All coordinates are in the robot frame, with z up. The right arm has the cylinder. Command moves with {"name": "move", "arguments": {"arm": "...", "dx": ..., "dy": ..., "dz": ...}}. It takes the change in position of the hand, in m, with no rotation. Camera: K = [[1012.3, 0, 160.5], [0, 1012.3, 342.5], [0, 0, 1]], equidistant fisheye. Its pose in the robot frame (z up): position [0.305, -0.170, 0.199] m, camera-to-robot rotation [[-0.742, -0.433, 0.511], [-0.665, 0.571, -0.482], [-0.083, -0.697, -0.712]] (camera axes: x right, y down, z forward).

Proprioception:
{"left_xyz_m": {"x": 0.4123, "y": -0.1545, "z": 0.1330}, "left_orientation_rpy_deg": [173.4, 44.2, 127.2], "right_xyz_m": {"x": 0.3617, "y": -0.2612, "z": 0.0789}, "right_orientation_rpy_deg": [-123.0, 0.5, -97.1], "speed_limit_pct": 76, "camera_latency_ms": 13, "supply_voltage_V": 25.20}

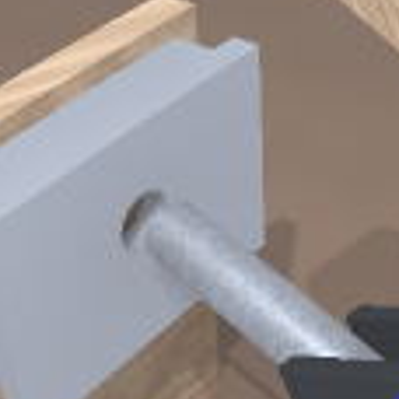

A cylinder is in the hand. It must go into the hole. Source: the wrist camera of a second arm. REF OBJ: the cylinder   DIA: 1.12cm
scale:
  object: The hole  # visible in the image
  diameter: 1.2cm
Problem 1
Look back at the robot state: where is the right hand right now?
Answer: {"x": 0.3617, "y": -0.2612, "z": 0.0789}
